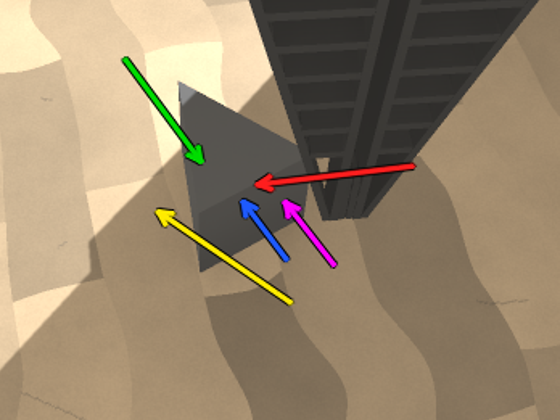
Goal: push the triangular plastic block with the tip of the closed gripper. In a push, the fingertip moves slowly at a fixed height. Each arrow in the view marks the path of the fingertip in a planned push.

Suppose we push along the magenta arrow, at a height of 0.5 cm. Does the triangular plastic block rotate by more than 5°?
Yes.
